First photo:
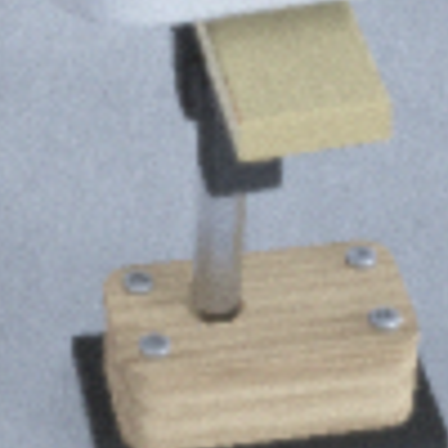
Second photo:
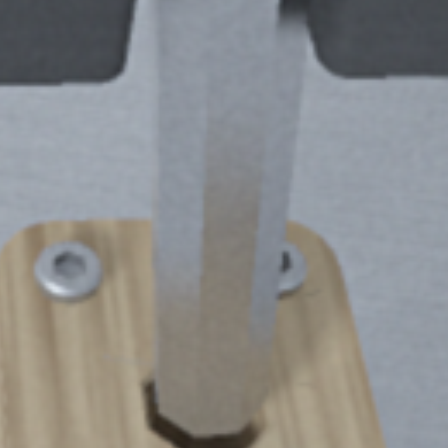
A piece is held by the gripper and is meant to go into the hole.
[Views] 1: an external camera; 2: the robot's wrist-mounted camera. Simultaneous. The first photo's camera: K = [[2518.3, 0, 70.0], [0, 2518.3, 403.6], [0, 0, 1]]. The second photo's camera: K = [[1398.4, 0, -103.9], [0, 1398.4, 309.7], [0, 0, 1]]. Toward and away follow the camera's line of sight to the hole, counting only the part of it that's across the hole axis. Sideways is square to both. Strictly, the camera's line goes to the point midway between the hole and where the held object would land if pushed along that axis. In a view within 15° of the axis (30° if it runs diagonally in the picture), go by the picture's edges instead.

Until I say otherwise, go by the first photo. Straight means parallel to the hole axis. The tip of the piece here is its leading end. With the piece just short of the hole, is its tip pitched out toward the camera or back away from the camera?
Back away from the camera
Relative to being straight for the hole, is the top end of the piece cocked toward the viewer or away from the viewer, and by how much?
Toward the viewer, 8.6°
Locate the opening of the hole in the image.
(215, 304)
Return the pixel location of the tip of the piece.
(215, 295)
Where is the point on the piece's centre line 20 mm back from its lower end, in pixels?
(220, 209)
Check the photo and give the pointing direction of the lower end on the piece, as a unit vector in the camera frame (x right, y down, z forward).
[0.01, 0.63, 0.78]
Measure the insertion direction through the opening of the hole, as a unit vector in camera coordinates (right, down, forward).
[0.02, 0.74, 0.68]
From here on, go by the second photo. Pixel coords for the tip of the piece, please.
(208, 389)
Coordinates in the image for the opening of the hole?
(207, 403)
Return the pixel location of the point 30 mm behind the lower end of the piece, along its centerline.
(224, 98)
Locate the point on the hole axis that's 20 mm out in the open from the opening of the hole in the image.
(267, 234)
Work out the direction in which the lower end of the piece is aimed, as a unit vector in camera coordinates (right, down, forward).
[0.16, 0.56, 0.81]
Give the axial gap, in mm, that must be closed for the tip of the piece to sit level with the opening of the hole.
2 mm
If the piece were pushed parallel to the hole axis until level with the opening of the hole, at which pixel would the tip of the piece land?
(203, 403)
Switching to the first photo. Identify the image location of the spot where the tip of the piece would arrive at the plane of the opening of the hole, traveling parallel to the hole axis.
(215, 305)
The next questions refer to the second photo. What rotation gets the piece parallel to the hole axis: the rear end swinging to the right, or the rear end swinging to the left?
right
